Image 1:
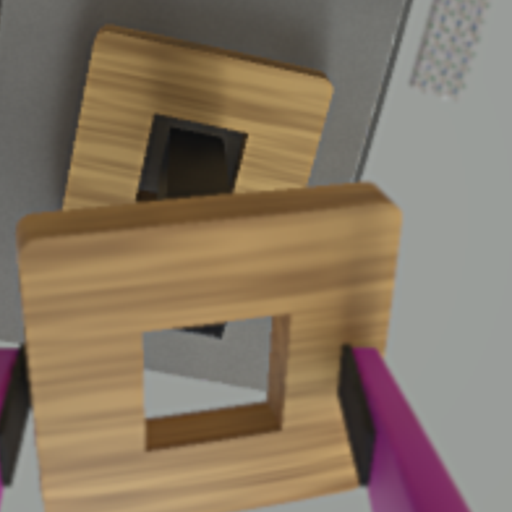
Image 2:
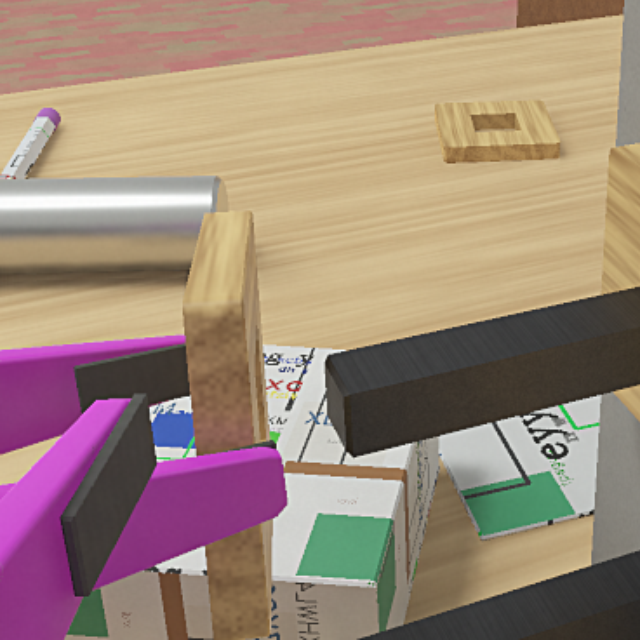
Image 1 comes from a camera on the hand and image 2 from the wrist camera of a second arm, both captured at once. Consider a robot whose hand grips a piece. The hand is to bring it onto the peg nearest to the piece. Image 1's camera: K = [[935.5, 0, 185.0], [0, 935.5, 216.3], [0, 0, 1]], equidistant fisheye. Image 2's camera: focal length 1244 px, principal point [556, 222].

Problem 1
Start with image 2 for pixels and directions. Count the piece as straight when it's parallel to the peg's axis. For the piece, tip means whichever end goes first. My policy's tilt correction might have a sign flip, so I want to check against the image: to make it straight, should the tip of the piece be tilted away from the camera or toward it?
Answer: The tip should be tilted away from the camera.

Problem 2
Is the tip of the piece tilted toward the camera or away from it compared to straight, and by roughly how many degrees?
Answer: Toward the camera, 11°

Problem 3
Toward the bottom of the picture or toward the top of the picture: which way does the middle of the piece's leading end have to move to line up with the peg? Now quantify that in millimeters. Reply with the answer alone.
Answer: Down, 3 mm

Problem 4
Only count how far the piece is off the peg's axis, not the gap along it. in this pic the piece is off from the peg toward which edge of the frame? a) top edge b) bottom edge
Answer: a

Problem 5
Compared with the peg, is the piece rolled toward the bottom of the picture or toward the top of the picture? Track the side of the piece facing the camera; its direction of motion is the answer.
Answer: Up

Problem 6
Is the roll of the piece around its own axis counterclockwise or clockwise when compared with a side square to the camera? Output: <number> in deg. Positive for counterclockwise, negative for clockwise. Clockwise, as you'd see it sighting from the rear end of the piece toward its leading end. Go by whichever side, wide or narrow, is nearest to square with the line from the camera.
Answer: -22

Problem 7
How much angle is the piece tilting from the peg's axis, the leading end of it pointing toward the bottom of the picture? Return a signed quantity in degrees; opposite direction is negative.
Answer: 8
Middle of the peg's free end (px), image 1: [193, 303]
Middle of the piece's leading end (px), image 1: [202, 354]
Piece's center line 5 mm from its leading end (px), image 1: [212, 375]
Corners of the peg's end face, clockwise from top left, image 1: [167, 267], [233, 280], [217, 337], [154, 324]
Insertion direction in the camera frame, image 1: [0.00, -0.39, 0.92]
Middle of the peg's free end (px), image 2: [335, 407]
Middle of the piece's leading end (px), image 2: [260, 405]
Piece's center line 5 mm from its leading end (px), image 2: [224, 408]
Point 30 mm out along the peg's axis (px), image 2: [119, 458]
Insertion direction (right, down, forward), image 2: [0.90, -0.17, 0.40]
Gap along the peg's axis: 10 mm
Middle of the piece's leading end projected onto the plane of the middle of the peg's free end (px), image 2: [330, 389]
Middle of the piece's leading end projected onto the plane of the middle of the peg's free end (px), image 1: [201, 317]

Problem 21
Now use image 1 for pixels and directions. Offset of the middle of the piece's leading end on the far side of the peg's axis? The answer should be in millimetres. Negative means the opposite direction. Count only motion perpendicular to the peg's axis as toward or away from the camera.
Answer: 2
